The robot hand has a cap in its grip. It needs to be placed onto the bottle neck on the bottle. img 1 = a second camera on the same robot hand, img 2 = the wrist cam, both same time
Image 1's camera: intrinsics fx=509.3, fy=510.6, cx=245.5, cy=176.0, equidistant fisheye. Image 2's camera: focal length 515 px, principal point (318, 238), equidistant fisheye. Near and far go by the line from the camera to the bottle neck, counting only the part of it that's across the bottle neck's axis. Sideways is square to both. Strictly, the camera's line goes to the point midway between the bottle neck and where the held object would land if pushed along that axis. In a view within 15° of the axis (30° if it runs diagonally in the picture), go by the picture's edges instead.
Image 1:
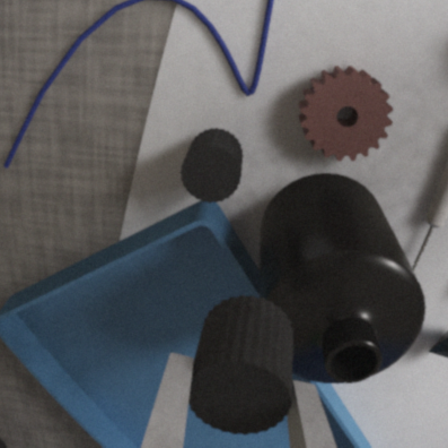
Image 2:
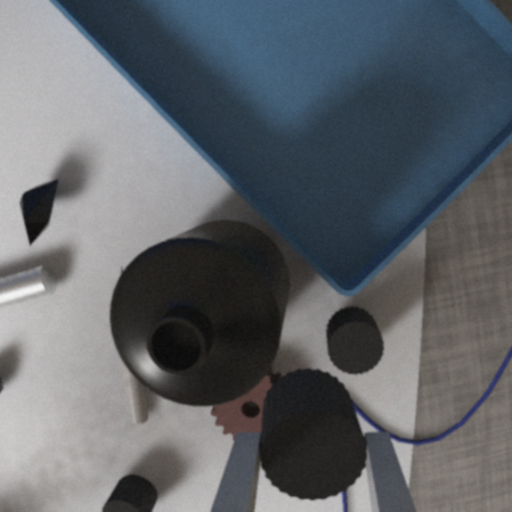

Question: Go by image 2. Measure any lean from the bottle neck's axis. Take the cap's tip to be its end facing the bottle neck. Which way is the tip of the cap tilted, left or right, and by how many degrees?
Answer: Left, 3 degrees
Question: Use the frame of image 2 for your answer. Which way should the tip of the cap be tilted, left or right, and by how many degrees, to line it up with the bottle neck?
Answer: Right, 3 degrees
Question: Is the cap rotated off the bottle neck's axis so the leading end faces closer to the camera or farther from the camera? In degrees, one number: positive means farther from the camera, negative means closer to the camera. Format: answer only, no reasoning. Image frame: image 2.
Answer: 1
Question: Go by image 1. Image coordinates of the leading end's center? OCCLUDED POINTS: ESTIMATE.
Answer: (247, 332)
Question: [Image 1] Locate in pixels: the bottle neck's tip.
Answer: (353, 363)
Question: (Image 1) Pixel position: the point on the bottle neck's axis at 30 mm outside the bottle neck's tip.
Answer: (368, 430)
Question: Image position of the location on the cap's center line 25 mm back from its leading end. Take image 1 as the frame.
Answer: (239, 394)
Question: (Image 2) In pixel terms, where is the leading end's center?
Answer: (307, 409)
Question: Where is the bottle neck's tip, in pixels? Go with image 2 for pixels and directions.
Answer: (175, 346)
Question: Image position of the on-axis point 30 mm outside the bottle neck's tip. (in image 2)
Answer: (146, 384)
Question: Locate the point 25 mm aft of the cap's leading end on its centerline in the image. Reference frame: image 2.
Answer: (313, 453)
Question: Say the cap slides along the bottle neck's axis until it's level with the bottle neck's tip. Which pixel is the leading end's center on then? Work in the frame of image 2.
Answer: (307, 390)
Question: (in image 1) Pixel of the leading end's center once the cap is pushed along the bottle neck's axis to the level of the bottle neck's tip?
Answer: (248, 305)
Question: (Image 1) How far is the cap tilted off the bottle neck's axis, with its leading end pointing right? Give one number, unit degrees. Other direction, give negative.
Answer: 3
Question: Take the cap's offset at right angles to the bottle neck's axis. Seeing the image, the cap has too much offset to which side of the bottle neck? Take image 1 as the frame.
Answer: The left
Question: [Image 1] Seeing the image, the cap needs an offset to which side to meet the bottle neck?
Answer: The right
